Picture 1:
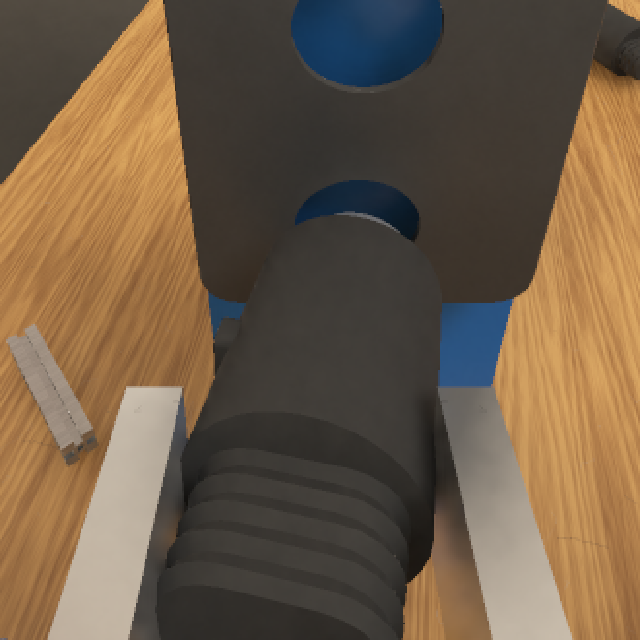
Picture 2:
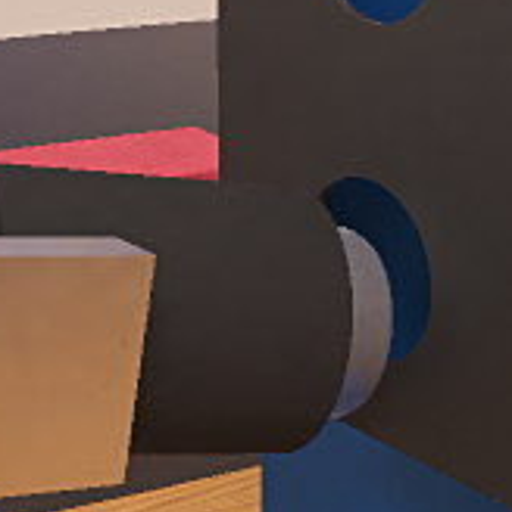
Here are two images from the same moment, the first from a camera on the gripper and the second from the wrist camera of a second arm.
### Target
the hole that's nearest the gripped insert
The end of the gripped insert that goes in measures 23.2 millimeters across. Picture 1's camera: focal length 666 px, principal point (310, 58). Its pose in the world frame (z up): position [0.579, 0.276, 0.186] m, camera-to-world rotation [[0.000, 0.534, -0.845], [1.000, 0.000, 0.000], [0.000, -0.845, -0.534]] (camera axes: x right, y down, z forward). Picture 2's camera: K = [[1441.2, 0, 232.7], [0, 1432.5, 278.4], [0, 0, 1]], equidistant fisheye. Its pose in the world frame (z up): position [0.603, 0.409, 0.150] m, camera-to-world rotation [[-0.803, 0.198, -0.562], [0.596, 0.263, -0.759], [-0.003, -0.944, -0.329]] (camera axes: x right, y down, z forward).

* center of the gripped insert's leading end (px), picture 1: (356, 263)
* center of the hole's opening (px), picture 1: (357, 227)
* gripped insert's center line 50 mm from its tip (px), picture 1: (297, 528)
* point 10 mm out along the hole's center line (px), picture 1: (360, 270)
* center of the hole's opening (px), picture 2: (364, 271)
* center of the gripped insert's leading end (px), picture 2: (343, 322)
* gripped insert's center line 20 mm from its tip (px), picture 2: (194, 316)
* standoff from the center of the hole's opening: 3.3 mm
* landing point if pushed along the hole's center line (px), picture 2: (363, 316)
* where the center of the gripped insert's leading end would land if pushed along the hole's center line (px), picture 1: (355, 249)
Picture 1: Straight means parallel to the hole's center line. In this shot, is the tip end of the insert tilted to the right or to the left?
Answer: It's tilted to the right.
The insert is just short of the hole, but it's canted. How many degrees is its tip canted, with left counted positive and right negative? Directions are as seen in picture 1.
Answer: -11°
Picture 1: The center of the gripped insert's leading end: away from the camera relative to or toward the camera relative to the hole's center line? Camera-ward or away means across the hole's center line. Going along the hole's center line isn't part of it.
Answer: away
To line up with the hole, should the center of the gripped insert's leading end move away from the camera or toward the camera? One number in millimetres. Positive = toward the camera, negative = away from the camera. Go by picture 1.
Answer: +6.0
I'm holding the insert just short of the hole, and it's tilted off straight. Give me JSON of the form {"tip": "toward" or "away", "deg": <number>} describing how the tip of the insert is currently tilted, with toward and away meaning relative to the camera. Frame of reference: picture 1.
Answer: {"tip": "away", "deg": 13}
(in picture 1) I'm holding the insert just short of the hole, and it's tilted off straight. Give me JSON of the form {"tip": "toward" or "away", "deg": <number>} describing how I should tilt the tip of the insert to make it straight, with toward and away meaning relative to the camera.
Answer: {"tip": "toward", "deg": 13}
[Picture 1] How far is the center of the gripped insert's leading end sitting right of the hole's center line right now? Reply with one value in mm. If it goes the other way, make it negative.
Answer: -0.6
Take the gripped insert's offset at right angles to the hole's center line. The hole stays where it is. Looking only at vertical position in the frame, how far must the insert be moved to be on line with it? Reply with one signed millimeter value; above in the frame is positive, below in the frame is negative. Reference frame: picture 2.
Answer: +5.4 mm
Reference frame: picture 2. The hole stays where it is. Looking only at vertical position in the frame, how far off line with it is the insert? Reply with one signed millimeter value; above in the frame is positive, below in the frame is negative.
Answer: -5.4 mm
